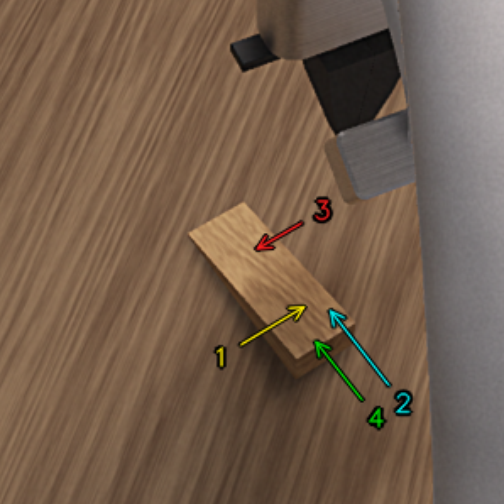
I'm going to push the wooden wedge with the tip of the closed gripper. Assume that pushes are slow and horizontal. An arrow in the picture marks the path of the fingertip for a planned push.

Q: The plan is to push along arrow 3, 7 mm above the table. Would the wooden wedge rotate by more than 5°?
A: Yes
